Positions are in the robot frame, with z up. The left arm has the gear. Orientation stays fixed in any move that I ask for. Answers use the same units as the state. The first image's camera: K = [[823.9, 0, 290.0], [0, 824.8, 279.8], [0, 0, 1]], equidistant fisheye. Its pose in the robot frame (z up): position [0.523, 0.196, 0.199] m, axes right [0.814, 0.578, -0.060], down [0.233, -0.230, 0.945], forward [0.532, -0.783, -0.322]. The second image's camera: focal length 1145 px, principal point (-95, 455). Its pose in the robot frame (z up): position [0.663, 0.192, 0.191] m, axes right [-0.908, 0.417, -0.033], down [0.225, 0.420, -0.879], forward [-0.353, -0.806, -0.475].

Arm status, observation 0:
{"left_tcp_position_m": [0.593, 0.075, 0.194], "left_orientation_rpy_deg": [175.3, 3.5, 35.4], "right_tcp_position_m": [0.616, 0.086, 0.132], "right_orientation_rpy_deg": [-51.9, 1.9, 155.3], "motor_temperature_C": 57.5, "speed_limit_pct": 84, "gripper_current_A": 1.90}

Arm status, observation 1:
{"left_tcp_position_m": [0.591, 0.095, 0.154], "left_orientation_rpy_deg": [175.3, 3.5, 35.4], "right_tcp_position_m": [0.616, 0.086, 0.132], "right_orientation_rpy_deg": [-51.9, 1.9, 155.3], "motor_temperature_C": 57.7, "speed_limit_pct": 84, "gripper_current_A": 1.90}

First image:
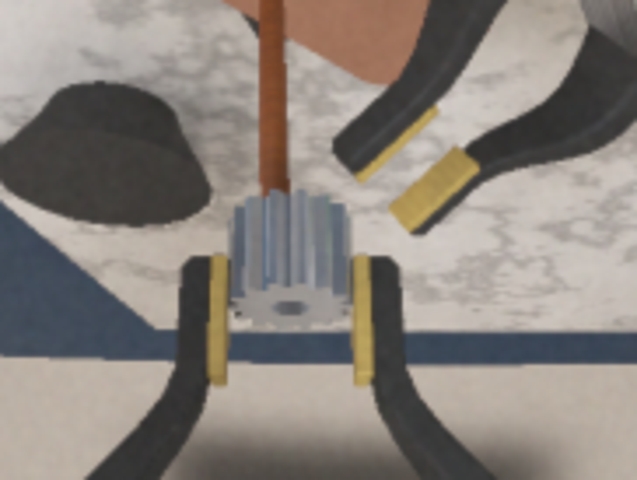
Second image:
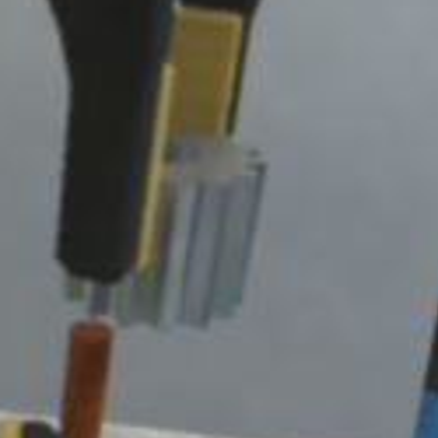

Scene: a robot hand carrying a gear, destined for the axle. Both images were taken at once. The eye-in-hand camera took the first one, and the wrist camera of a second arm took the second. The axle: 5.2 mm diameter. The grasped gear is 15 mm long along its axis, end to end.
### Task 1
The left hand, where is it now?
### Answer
[0.591, 0.095, 0.154]

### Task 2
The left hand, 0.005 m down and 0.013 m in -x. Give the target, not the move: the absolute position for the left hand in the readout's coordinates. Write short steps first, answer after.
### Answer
Now at [0.591, 0.095, 0.154]
Move by [-0.013, 0.000, -0.005]
x: 0.591 - 0.013 = 0.578
y: 0.095 + 0.000 = 0.095
z: 0.154 - 0.005 = 0.149
Answer: [0.578, 0.095, 0.149]

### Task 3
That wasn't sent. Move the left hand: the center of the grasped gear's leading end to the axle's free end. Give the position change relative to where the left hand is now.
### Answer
[0.002, -0.008, -0.007]
